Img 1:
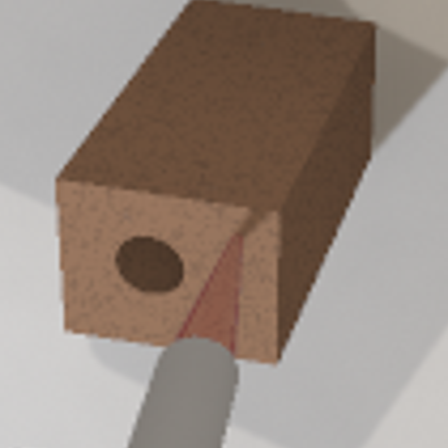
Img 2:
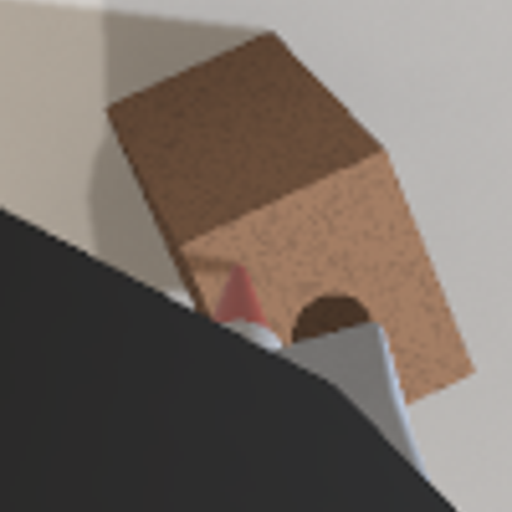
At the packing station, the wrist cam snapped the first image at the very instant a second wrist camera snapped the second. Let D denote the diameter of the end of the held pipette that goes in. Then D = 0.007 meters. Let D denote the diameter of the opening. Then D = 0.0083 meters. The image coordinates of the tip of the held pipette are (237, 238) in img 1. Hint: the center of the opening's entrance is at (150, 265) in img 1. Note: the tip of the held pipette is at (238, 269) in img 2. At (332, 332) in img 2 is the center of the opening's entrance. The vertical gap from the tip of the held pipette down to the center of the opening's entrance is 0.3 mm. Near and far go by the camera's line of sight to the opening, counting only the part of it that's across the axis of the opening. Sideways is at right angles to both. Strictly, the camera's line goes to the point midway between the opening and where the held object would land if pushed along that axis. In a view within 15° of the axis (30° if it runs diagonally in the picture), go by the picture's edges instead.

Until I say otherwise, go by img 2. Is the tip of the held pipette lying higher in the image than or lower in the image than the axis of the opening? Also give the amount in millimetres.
Higher, 7.6 mm
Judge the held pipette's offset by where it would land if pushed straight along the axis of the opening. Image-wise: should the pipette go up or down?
Down
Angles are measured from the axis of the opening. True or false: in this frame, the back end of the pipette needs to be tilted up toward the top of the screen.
False
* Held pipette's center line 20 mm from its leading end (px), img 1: (212, 323)
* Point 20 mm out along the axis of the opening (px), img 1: (84, 373)
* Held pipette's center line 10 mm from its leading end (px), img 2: (238, 298)
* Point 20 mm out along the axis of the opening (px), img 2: (390, 417)
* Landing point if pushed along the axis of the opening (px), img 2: (238, 268)
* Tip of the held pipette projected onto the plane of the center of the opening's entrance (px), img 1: (238, 237)
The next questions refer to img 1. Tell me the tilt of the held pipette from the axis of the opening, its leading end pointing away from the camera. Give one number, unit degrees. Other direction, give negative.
13
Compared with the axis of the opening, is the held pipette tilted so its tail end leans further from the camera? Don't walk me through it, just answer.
No
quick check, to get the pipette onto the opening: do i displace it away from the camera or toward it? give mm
away from the camera, 9.9 mm
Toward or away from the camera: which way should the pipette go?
Away from the camera
